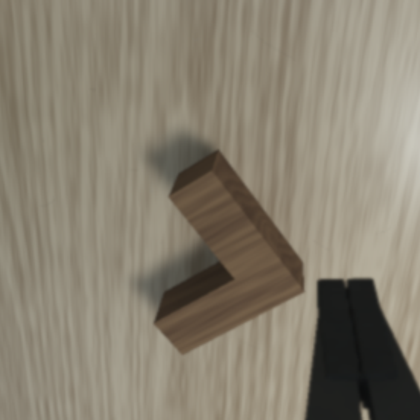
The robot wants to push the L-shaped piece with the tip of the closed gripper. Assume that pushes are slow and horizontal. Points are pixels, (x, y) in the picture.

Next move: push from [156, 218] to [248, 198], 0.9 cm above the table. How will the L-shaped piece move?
It slides, and turns clockwise by about 35° (seen from above).
